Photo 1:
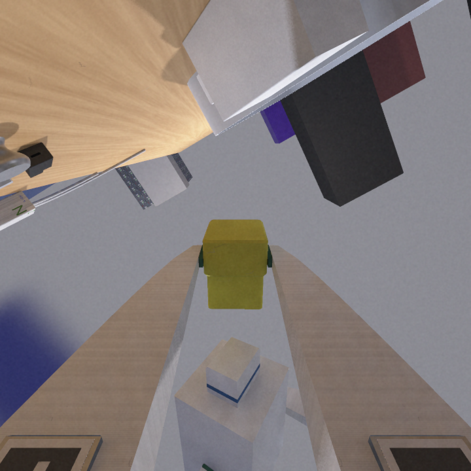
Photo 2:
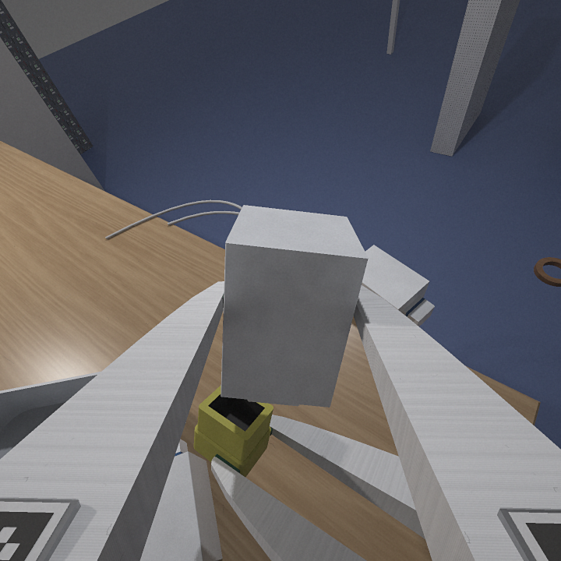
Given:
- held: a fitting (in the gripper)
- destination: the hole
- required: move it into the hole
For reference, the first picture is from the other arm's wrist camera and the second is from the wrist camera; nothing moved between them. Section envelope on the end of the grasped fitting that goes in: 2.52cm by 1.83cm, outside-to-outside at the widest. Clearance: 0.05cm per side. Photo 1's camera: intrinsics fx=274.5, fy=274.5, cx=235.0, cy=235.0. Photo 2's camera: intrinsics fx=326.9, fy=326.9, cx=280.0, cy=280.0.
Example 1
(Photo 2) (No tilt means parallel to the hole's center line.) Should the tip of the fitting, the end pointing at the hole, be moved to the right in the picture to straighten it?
No
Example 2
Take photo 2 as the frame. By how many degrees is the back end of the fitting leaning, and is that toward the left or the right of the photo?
3°, toward the left.
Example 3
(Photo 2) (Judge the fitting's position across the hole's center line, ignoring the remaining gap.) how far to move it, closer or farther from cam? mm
farther, 8.5 mm
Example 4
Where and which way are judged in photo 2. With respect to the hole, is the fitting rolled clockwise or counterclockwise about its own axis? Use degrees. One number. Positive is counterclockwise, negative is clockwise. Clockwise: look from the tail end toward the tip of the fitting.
30
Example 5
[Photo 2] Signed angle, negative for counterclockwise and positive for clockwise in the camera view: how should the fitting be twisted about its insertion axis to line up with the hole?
30°
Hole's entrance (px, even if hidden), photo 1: [235, 291]
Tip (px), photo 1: [234, 357]
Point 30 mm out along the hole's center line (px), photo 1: [235, 335]
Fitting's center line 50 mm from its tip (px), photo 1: [235, 421]
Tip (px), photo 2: [274, 390]
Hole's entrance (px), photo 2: [236, 406]
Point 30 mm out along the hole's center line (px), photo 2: [242, 368]
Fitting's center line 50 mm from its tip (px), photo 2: [285, 306]
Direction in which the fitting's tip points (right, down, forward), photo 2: [-0.11, 0.88, 0.47]
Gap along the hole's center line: 0.0273 m
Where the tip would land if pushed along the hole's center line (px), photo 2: [266, 425]
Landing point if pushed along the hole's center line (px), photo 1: [233, 312]
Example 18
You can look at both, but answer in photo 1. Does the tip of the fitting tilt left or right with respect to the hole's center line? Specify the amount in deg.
Left, 1°
